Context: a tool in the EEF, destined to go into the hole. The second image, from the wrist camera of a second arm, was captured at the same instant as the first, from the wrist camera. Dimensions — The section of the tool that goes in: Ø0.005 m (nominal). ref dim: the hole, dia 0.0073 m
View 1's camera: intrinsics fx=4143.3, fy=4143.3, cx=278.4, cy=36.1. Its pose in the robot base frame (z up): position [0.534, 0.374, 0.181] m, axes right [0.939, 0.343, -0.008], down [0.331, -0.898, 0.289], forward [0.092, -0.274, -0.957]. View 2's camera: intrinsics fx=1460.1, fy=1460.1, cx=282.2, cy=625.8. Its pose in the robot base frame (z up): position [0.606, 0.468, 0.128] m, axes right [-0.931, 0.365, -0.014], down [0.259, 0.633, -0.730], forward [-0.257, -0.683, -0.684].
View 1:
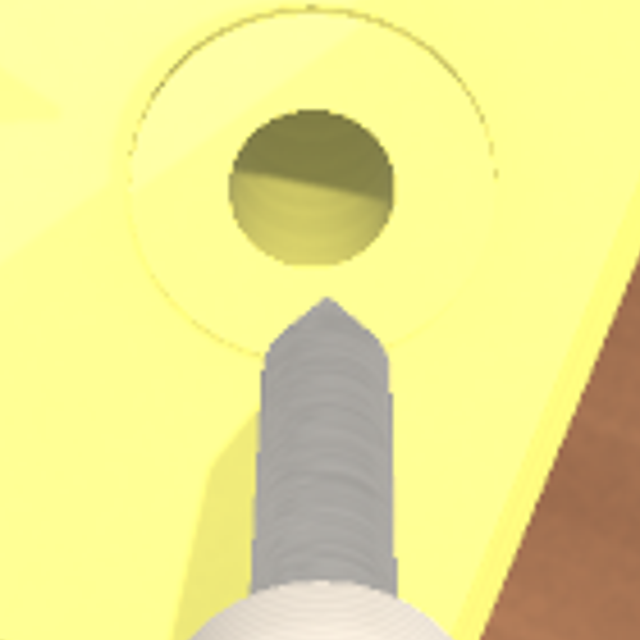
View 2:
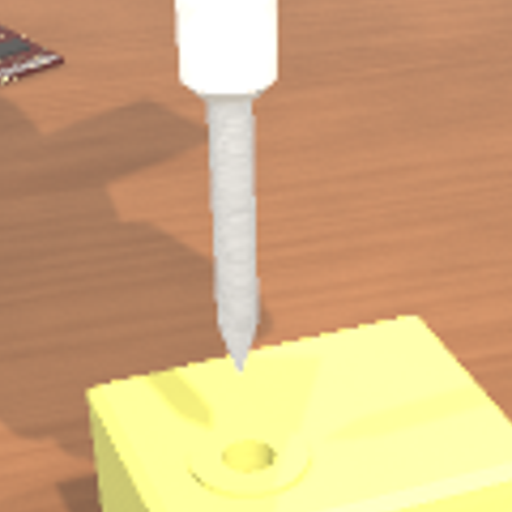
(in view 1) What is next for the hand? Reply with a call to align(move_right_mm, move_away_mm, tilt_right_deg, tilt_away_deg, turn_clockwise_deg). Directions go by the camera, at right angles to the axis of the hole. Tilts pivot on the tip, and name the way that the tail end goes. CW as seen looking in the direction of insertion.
align(-0.6, -0.5, 0, 0, 0)
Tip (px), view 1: [327, 306]
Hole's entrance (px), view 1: [312, 189]
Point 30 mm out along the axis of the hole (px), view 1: [312, 458]
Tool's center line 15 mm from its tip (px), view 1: [325, 451]
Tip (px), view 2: [239, 372]
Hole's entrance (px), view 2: [248, 456]
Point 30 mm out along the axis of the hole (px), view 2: [241, 251]
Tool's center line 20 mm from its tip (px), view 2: [234, 226]
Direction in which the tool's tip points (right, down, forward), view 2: [0.01, 0.74, 0.68]
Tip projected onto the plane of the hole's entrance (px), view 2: [243, 456]
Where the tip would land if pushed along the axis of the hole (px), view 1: [326, 199]
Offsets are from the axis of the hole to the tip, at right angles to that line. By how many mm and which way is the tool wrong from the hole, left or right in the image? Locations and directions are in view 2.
1 mm left
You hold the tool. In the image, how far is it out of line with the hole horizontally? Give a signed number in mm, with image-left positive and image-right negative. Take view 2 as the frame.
+1 mm
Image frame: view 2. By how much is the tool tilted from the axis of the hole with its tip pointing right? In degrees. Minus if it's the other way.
0
